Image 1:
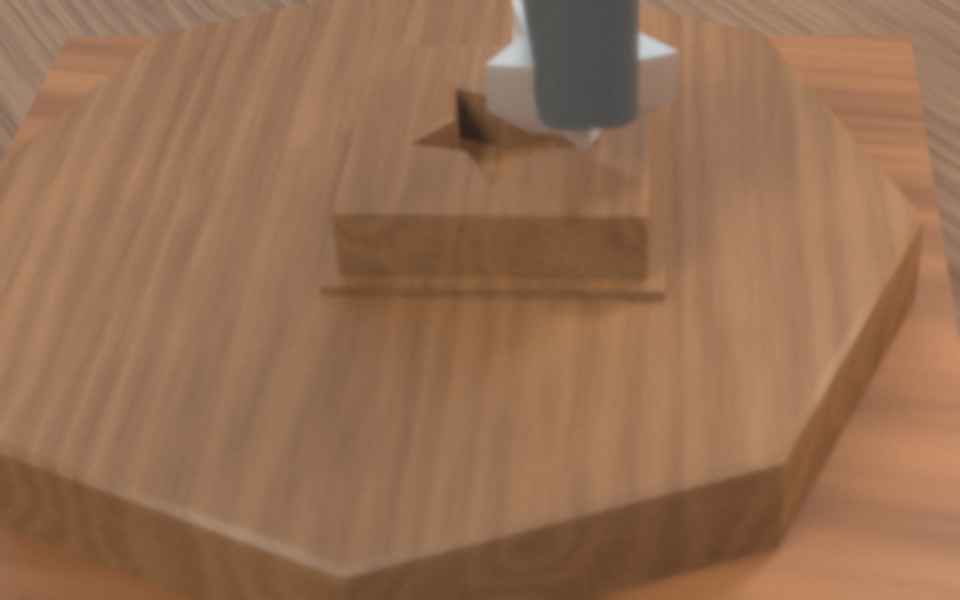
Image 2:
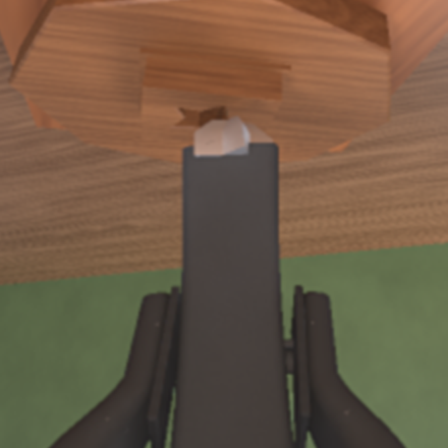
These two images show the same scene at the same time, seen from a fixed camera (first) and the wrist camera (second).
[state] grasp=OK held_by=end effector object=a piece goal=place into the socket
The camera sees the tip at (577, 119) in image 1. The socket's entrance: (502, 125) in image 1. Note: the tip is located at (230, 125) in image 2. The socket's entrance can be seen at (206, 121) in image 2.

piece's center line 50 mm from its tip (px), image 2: (232, 332)

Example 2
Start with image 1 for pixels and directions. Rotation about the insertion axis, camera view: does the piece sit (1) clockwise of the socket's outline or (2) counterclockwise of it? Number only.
2
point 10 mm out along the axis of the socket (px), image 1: (498, 52)

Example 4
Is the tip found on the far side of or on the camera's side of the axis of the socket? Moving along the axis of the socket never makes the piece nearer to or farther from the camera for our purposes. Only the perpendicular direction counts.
camera's side

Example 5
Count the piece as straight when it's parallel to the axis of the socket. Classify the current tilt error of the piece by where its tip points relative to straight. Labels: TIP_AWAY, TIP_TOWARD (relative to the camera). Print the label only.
TIP_AWAY

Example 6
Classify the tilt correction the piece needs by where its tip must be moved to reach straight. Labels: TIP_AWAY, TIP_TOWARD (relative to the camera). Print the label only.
TIP_TOWARD

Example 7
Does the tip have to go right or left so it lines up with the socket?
left

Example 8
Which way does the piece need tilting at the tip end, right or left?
Right

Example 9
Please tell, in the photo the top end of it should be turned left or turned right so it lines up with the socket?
left
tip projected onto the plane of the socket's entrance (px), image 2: (231, 109)
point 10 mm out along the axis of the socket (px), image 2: (203, 154)
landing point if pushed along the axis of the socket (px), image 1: (578, 153)
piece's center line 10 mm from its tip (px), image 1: (578, 46)
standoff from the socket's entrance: 4.7 mm
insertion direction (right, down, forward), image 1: [0.06, 0.78, 0.62]
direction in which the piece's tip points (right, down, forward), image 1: [0.03, 0.74, 0.67]

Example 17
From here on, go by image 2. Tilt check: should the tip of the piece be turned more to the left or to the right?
right
